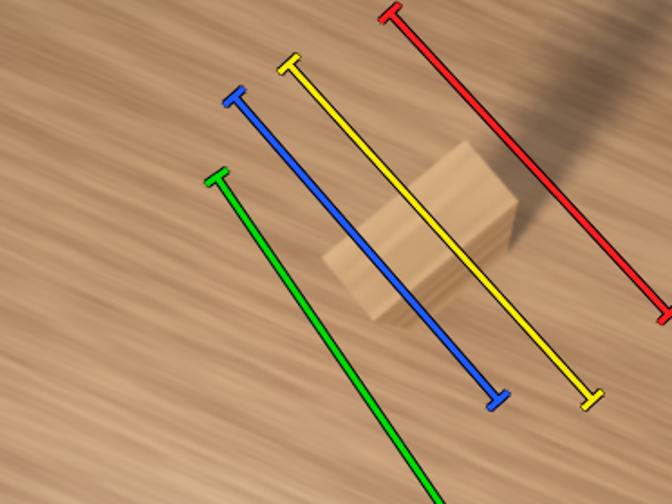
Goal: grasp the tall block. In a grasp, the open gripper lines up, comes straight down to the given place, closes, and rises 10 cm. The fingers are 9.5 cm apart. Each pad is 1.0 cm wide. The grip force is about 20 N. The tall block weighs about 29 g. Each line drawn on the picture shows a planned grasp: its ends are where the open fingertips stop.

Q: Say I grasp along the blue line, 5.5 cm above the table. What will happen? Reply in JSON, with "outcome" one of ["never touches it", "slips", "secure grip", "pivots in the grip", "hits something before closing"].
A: {"outcome": "secure grip"}
